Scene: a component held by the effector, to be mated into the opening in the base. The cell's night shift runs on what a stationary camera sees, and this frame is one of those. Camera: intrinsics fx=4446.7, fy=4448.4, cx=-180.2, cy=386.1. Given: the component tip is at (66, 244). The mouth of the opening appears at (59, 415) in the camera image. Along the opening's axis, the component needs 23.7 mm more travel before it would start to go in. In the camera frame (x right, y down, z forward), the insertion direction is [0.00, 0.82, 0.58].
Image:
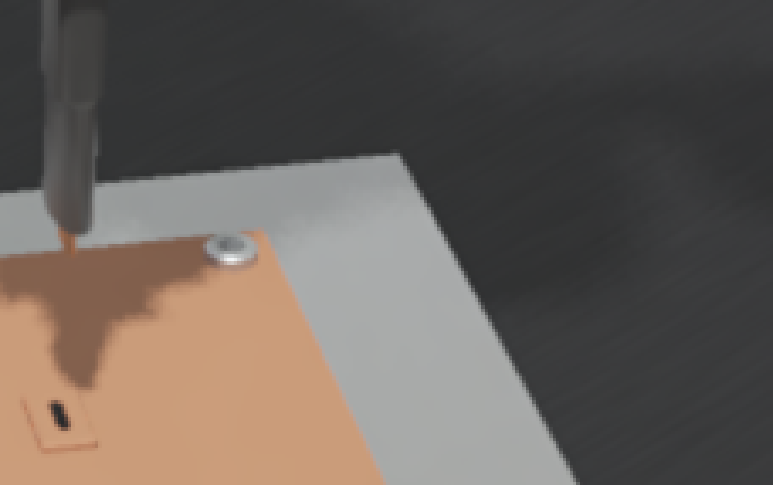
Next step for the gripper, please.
It's lined up and straight, so slide it straight in.
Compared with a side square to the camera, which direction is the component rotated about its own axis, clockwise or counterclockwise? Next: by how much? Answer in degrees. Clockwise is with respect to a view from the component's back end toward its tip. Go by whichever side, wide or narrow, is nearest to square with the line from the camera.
Can't tell exactly from this view: probably between 2° clockwise and 29° counterclockwise. I'd look again from closer, or from another side.
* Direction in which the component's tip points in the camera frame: [0.00, 0.82, 0.58]
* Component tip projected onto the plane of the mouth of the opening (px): (59, 415)
